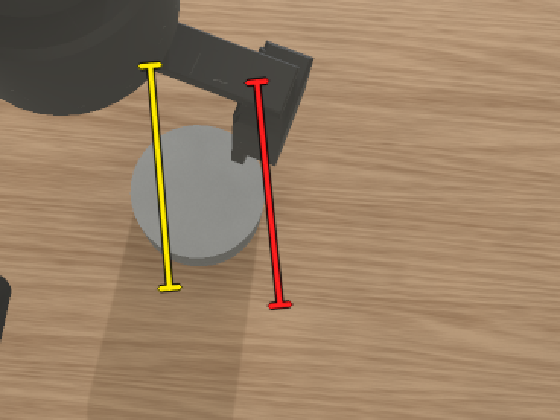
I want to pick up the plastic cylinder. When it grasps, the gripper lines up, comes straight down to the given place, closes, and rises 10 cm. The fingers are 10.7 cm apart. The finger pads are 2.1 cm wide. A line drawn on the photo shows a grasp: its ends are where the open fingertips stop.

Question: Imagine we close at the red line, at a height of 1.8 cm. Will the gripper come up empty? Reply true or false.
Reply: true
